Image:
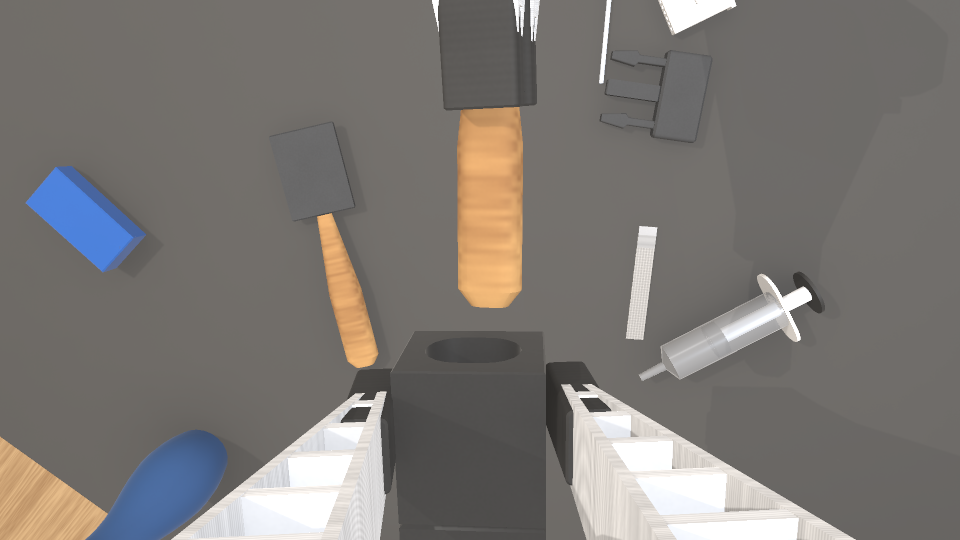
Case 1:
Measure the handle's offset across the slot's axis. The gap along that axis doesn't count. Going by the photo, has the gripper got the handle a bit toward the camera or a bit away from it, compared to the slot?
A bit away from the camera, 10.0 mm.

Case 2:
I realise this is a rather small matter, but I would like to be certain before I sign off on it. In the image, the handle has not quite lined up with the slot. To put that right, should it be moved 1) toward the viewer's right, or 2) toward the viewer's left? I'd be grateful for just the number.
2

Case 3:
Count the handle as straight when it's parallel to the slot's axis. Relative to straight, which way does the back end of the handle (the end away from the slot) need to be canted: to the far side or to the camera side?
Camera side

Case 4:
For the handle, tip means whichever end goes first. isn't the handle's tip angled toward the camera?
yes
